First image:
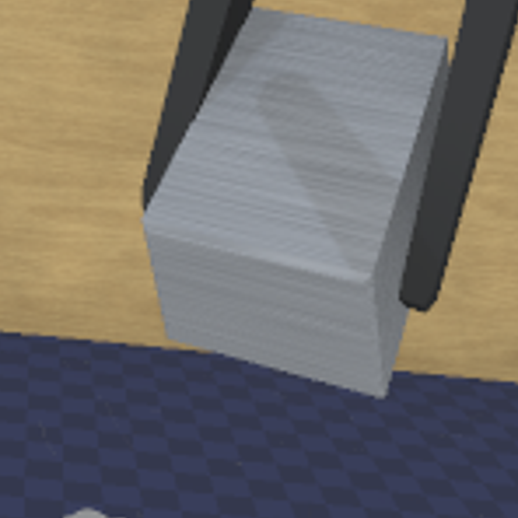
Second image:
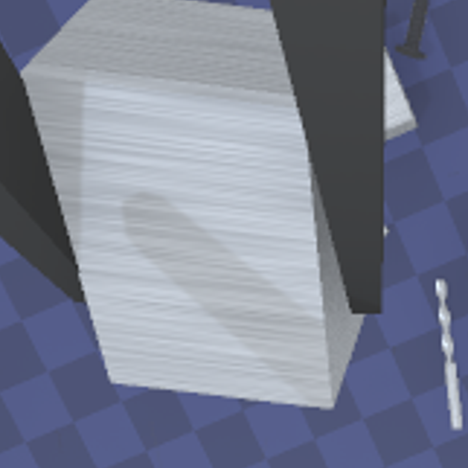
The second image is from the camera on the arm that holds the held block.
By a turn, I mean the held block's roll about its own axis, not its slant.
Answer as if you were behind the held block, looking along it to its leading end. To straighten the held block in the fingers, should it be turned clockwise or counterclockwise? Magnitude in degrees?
Counterclockwise, 7.9 degrees
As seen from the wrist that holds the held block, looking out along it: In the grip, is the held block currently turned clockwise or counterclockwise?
Clockwise
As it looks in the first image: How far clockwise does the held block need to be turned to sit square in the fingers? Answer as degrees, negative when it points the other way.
7.9
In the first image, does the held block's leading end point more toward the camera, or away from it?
Toward
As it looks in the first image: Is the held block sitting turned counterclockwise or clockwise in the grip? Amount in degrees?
Counterclockwise, 7.9 degrees
